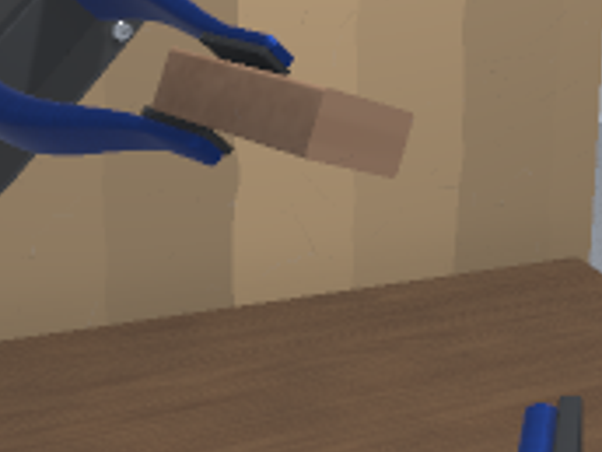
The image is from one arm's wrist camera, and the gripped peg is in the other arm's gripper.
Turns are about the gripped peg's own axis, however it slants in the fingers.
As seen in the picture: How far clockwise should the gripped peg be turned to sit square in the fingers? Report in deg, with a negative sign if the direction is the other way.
+23
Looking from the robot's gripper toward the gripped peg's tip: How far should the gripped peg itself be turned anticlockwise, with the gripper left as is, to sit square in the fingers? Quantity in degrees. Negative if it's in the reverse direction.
+23
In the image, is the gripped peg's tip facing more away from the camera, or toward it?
Toward
